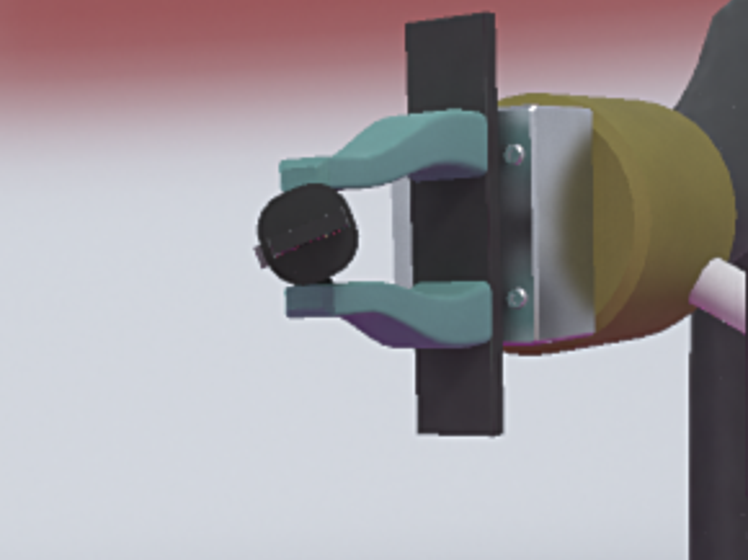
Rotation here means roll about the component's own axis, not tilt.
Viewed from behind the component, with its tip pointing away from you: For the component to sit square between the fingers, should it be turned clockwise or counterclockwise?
Counterclockwise
